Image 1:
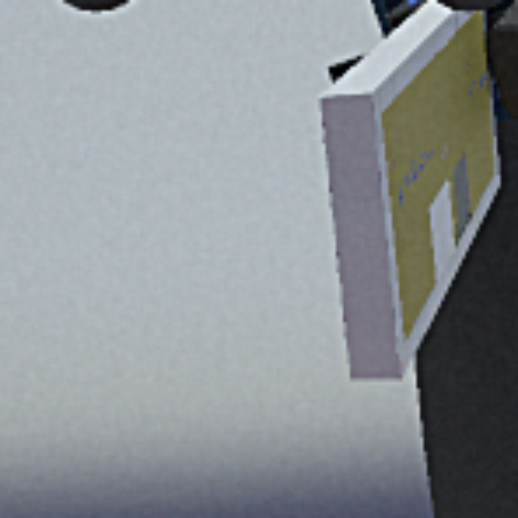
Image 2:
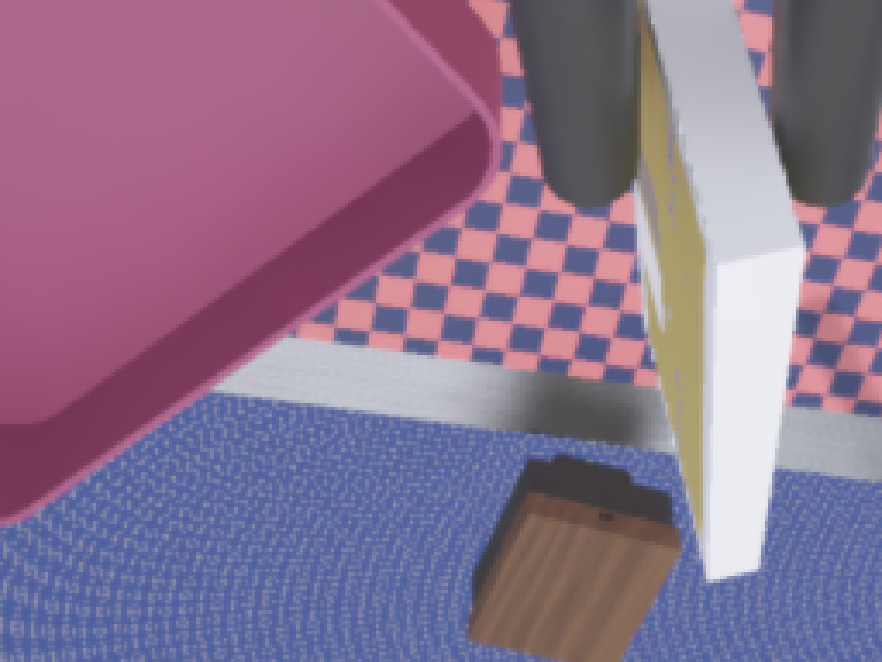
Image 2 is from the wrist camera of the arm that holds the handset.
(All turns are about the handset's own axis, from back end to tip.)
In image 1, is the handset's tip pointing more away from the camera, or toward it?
Toward

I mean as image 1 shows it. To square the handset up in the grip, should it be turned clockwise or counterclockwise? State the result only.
Counterclockwise

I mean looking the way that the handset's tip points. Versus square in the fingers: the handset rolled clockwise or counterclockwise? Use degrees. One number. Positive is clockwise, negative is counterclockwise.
-14

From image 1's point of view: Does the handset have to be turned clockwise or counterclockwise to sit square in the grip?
Counterclockwise

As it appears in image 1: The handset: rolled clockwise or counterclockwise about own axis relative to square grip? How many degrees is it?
Clockwise, 14°
